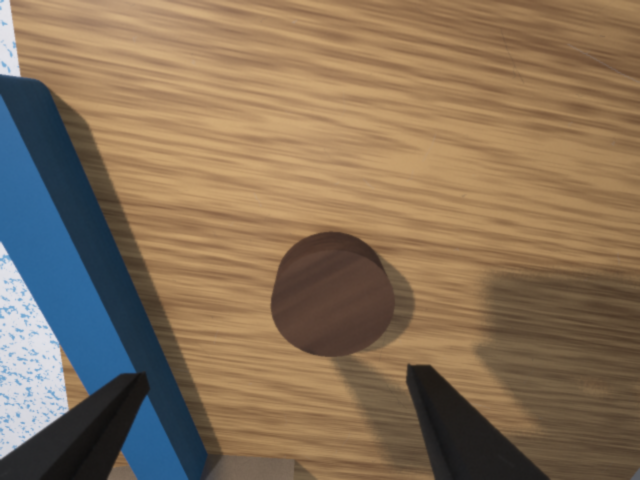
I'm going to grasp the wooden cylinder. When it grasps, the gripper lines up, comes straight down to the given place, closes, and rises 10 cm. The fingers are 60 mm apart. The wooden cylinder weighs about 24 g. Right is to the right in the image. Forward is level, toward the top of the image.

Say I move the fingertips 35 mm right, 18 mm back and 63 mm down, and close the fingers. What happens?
A finger hits the wooden cylinder on the way in.

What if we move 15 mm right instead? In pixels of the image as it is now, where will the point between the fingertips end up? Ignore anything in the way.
(344, 375)

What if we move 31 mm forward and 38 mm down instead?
(286, 206)

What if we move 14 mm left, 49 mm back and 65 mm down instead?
(268, 352)
